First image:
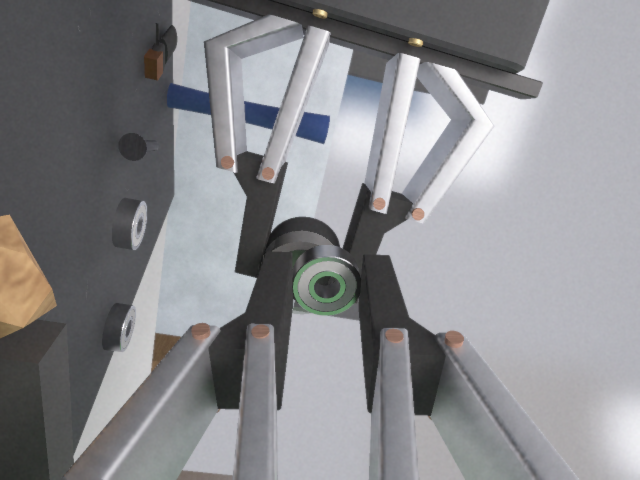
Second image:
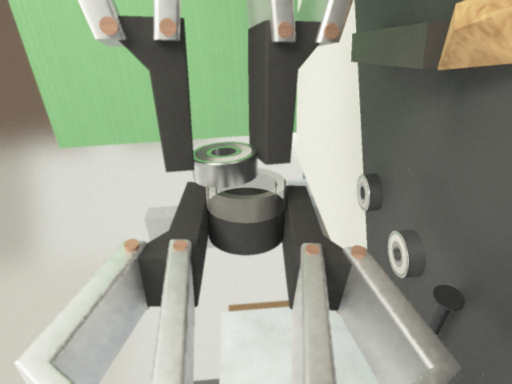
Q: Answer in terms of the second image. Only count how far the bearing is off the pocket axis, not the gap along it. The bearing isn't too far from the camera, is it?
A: No, it isn't.
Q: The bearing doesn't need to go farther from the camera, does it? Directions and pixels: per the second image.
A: Yes, it does.
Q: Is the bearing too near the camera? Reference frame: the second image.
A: Yes
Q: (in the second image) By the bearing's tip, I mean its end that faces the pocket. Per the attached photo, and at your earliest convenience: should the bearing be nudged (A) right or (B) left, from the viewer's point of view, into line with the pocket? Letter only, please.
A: A
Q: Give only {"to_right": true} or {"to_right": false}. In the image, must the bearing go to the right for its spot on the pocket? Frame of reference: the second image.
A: {"to_right": true}
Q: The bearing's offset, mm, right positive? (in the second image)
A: -8 mm
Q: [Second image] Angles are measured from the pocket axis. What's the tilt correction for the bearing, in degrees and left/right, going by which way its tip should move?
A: 3° left
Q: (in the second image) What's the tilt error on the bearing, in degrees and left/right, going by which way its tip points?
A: 3° right
